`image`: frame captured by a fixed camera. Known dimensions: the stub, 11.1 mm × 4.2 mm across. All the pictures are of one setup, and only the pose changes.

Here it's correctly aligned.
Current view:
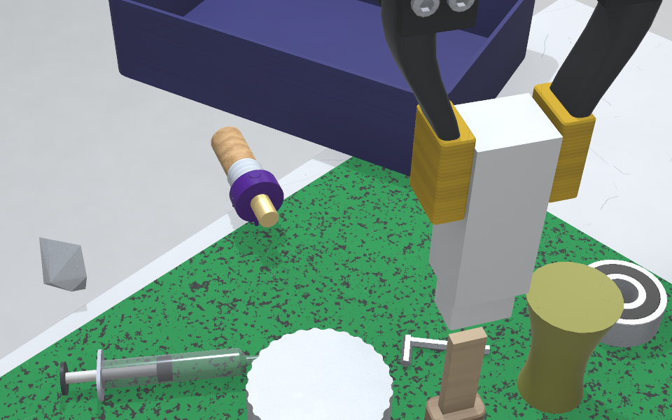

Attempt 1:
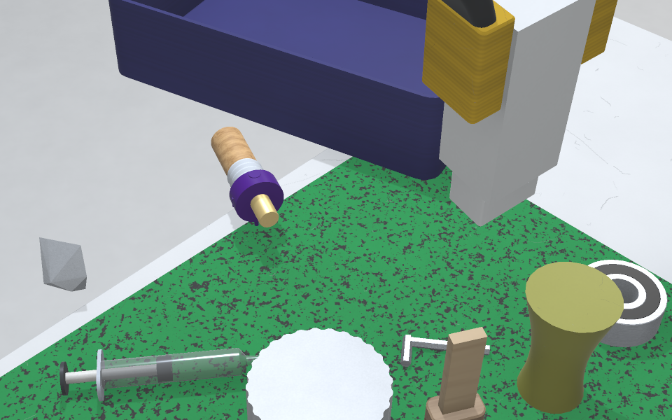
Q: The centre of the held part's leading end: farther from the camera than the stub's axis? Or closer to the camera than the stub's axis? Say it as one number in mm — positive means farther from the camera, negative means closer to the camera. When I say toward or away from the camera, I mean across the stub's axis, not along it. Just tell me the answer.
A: 0

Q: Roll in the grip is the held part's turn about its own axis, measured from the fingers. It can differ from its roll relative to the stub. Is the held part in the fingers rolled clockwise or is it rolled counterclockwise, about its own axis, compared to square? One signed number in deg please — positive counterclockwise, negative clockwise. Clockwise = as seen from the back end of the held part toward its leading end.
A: 0

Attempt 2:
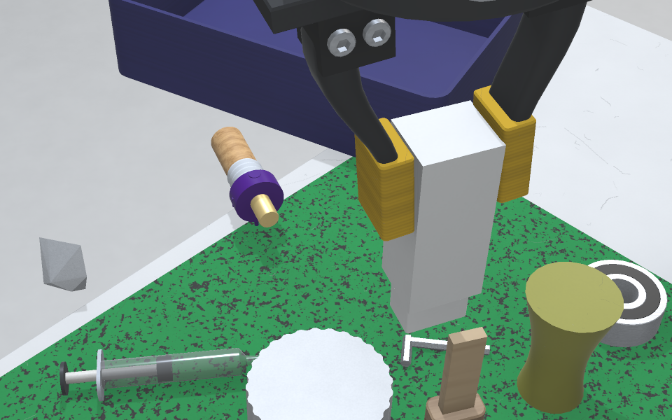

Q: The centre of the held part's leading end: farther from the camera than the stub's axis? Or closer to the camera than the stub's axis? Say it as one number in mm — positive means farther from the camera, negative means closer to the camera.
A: 0

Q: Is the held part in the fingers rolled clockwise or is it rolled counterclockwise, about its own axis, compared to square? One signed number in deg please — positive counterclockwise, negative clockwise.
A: 0

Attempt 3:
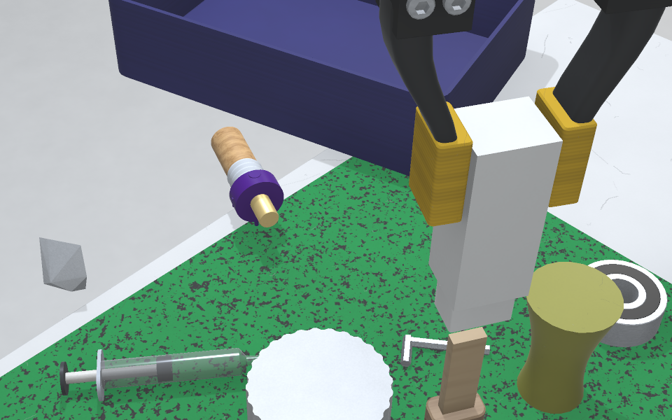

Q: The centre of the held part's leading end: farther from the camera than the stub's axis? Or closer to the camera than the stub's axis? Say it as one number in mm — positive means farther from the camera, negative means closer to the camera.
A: 0

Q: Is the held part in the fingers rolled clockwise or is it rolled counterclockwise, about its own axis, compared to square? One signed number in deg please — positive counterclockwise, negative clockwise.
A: 2

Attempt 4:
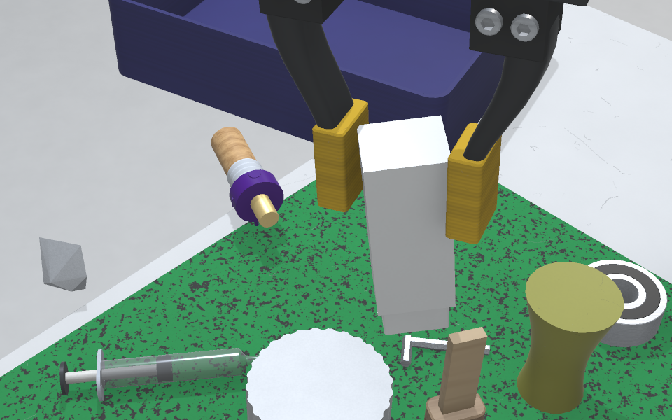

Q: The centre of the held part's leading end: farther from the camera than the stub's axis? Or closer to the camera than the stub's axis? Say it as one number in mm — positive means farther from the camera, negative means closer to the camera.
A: 3

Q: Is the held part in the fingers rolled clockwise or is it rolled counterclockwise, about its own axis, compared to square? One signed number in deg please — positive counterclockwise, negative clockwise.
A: 28

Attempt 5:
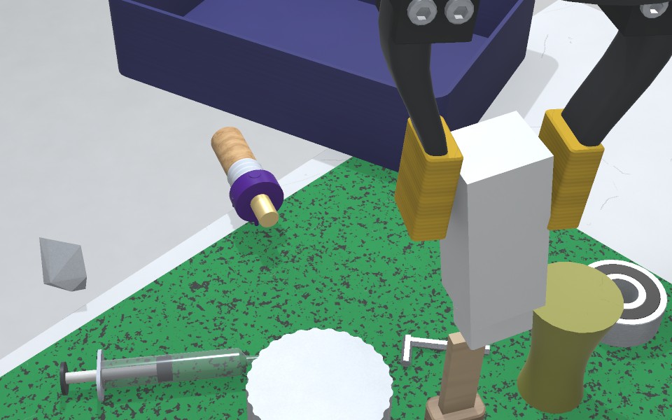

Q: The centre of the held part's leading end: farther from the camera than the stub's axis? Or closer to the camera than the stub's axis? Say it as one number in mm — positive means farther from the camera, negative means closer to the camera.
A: -3

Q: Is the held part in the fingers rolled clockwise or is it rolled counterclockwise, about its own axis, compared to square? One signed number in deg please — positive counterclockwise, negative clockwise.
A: 7

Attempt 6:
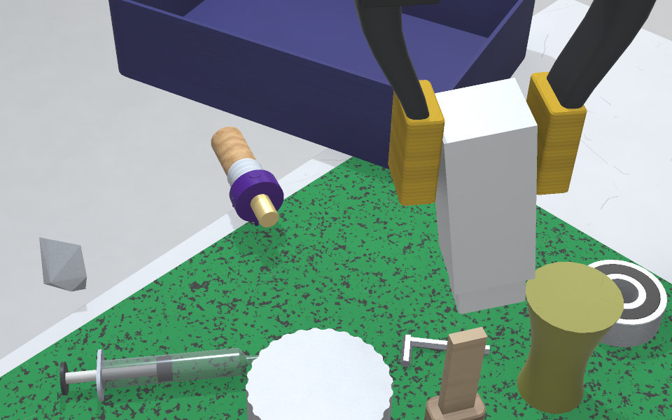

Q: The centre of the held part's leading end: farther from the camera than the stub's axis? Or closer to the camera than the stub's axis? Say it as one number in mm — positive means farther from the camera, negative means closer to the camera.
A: 2

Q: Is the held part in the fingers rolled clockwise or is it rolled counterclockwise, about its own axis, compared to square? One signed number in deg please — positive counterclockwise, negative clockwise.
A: 0

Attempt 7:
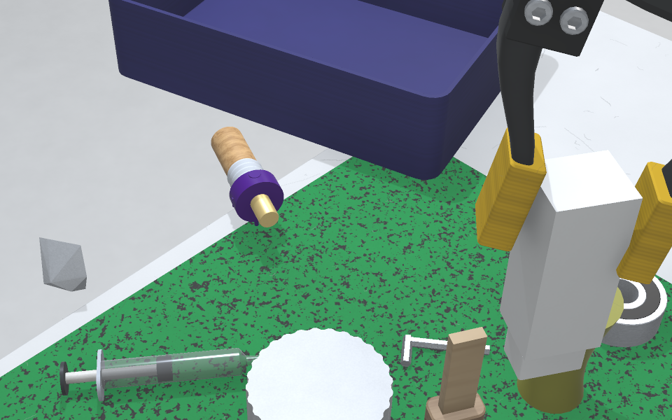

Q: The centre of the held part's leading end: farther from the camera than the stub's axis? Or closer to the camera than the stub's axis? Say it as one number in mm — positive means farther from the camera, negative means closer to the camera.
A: -4

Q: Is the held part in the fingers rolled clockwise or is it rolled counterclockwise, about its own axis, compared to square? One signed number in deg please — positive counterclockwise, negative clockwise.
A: 19
